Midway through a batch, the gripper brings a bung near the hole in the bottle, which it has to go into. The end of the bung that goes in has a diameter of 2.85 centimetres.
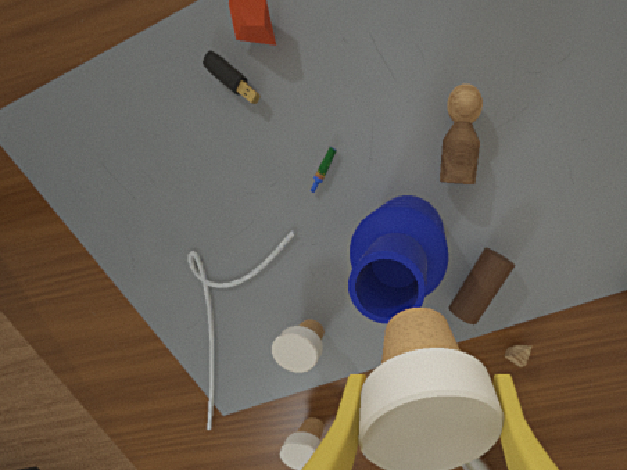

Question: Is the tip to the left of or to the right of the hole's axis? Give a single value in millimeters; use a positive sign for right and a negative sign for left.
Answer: +16.3
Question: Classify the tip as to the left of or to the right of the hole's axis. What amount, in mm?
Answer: 16.3 mm right
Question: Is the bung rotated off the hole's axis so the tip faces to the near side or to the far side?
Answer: near side
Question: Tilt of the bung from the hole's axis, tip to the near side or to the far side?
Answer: near side
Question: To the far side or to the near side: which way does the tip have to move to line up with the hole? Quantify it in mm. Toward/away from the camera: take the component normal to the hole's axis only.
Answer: 2.8 mm to the near side
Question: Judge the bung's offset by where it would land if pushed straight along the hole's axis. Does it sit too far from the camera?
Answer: Yes.
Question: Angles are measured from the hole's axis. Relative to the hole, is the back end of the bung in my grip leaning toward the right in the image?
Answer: Yes
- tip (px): (417, 333)
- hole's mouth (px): (386, 289)
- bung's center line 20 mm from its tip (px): (423, 373)
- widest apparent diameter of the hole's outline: 64 px
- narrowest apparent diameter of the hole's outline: 58 px
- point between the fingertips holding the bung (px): (430, 384)
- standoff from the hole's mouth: 29.3 mm
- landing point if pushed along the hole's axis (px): (420, 302)
